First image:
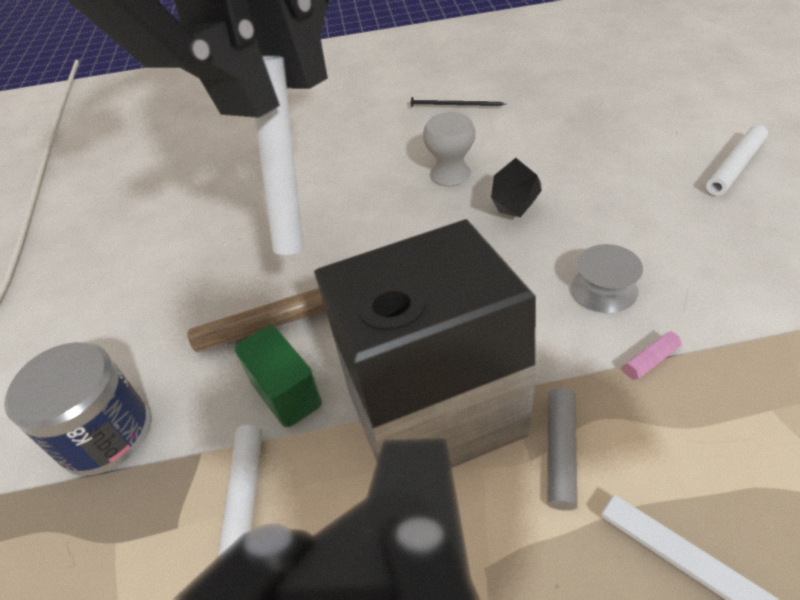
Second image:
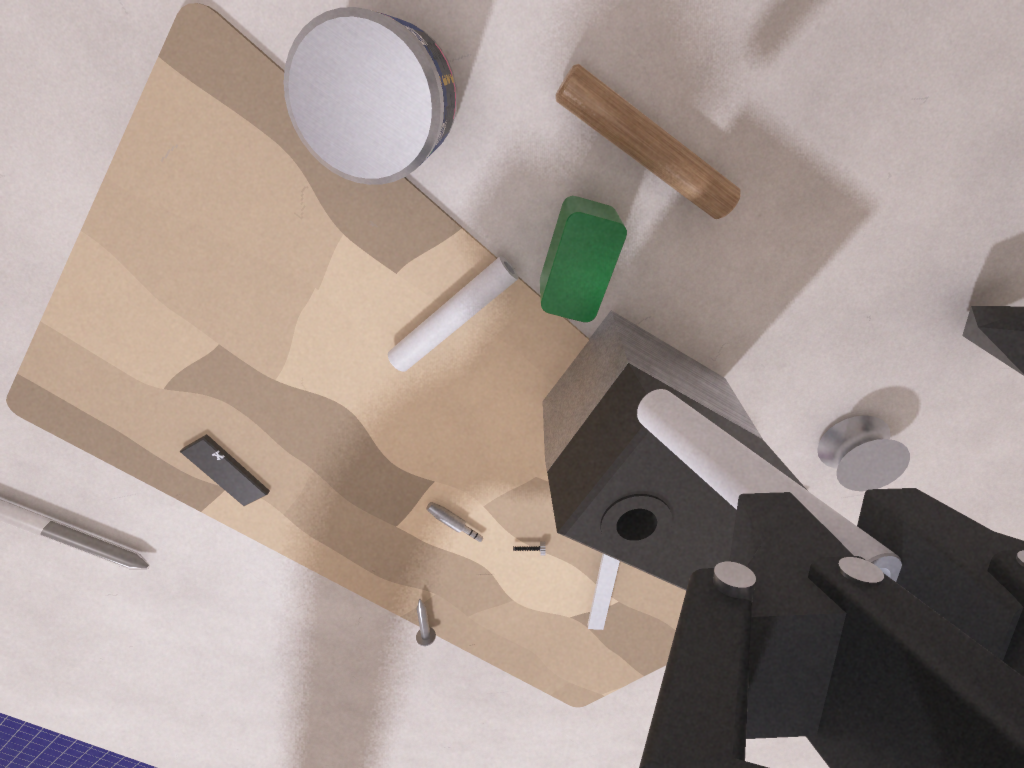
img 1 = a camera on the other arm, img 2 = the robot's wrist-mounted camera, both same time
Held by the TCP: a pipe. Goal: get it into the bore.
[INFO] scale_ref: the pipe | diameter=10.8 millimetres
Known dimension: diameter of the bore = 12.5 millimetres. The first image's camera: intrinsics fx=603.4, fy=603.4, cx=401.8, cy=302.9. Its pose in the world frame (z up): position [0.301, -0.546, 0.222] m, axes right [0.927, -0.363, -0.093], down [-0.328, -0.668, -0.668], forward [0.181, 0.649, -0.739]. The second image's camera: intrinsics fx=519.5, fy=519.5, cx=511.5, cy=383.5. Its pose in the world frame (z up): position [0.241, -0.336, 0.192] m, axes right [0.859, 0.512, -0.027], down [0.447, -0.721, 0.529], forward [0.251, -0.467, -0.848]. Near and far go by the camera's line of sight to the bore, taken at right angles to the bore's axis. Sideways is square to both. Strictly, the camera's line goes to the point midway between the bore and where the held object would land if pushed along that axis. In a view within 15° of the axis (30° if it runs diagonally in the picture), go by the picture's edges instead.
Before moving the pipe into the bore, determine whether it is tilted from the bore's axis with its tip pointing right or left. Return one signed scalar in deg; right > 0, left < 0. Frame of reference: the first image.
-9.1
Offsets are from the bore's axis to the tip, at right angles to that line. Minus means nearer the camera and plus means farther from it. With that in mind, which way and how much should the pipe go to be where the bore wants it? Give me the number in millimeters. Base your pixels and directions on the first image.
-34 mm
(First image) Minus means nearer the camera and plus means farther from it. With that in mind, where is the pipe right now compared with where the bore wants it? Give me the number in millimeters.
+34 mm
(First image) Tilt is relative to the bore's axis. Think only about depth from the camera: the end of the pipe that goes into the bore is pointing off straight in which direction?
Toward the camera
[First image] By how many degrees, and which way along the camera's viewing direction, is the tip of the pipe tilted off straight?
10.8° toward the camera
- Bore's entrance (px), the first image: (391, 303)
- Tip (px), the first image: (288, 248)
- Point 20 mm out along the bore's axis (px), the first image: (381, 253)
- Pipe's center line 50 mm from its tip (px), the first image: (270, 99)
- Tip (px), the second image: (656, 408)
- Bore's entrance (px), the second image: (636, 524)
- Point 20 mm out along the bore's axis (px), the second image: (655, 575)
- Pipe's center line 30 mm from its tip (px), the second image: (733, 470)
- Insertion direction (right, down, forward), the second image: [-0.04, -0.44, 0.90]
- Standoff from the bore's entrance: 7 mm
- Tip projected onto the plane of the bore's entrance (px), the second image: (648, 395)
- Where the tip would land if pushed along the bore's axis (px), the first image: (293, 265)
